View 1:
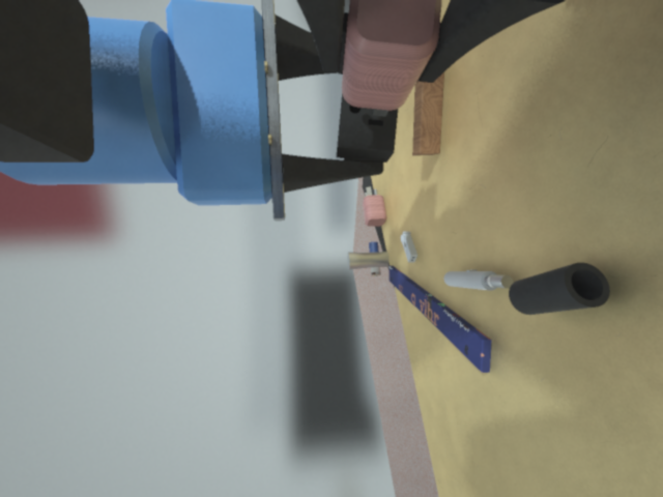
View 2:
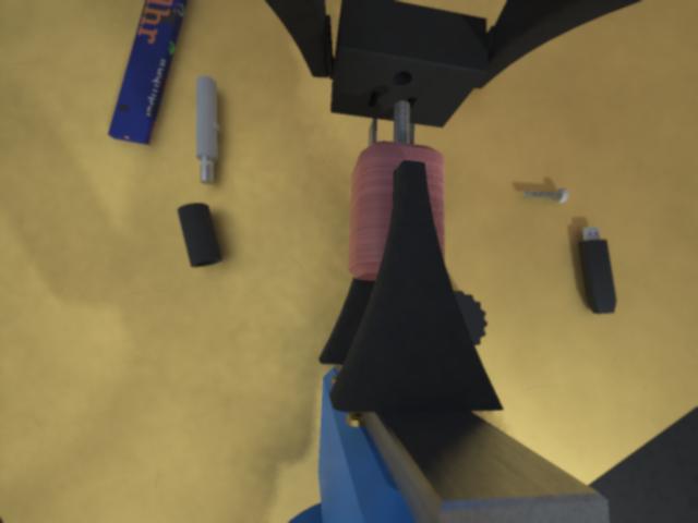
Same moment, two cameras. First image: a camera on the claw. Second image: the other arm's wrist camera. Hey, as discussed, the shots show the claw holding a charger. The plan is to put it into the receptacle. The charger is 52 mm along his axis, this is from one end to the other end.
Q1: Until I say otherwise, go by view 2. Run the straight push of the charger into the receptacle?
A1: Yes. It's lined up and straight, so push it straight in.
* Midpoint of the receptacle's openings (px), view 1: (366, 108)
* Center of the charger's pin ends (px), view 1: (369, 100)
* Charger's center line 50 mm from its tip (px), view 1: (394, 14)
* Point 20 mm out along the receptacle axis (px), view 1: (373, 86)
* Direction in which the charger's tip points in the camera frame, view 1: [-0.02, -0.02, 1.00]
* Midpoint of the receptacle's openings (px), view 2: (396, 92)
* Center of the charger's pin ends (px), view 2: (395, 116)
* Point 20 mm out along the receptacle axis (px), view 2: (395, 149)
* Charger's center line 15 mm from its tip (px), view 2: (395, 160)
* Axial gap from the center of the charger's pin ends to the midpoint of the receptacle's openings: 8.8 mm
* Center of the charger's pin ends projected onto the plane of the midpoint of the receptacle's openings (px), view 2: (396, 92)
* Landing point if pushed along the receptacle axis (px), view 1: (366, 108)
